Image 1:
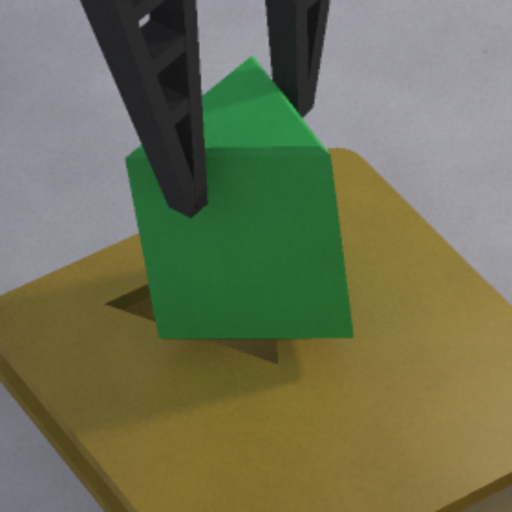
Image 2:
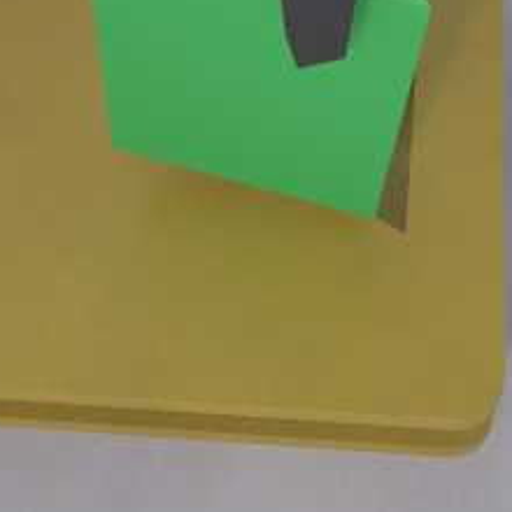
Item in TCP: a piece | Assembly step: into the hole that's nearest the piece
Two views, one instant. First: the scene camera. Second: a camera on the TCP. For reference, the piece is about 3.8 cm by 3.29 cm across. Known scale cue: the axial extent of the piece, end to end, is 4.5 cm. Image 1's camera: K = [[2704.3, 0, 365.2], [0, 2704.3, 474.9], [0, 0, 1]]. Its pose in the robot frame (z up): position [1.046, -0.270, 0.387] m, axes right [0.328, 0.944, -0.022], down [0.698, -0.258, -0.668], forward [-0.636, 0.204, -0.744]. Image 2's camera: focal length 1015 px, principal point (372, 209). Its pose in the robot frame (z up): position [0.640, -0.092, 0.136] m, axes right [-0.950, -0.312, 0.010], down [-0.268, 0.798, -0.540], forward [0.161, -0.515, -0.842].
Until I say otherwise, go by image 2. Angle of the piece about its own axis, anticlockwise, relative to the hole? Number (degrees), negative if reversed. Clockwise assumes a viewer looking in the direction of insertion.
21
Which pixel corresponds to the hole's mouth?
(338, 120)
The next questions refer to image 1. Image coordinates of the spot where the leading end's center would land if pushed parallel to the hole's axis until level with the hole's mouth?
(265, 318)
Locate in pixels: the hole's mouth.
(217, 297)
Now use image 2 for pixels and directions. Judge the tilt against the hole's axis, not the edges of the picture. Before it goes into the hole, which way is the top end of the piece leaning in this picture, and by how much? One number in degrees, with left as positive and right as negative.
-7°
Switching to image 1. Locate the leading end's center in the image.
(264, 307)
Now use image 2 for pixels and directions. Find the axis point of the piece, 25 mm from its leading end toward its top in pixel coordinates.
(275, 9)
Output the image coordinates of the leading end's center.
(265, 128)
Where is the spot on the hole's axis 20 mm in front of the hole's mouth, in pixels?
(335, 29)
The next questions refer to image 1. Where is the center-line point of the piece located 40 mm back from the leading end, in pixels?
(238, 137)
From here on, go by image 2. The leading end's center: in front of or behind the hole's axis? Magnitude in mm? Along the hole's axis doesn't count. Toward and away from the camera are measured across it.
in front, 3 mm
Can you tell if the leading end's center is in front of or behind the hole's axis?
in front
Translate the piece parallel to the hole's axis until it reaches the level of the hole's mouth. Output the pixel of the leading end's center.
(266, 140)
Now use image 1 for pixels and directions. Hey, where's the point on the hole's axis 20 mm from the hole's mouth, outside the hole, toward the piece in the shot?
(211, 222)
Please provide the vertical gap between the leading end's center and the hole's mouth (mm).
3 mm
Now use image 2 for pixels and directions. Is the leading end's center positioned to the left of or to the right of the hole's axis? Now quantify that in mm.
left, 11 mm
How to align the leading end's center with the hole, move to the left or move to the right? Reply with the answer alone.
right
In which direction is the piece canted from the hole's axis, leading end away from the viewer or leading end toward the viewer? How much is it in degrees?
away, 1°
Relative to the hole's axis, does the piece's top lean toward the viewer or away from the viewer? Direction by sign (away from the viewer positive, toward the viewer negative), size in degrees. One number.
-1
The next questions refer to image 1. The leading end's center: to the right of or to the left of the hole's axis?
right
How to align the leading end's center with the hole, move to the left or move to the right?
left
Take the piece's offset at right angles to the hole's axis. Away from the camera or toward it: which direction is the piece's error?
Toward the camera.
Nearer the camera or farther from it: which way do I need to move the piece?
Farther from it.
